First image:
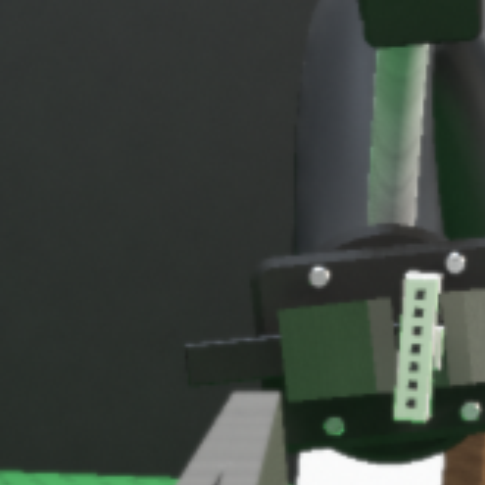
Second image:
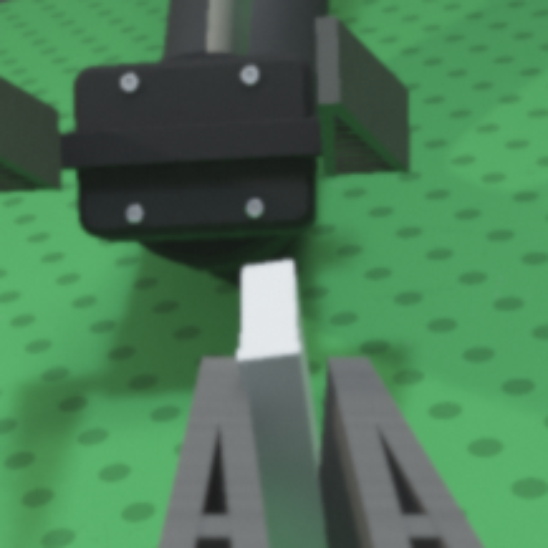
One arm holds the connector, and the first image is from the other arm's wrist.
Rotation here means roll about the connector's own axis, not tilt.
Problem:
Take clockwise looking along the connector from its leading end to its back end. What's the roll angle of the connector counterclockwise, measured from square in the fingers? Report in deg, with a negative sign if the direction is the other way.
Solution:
-11
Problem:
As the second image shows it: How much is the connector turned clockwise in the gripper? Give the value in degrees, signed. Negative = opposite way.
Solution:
-11
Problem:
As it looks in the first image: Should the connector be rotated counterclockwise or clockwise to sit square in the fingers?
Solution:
counterclockwise
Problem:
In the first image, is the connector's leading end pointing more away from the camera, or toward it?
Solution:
toward
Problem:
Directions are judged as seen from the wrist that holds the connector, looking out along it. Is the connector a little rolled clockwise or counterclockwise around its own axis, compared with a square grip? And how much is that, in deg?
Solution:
counterclockwise, 11 deg
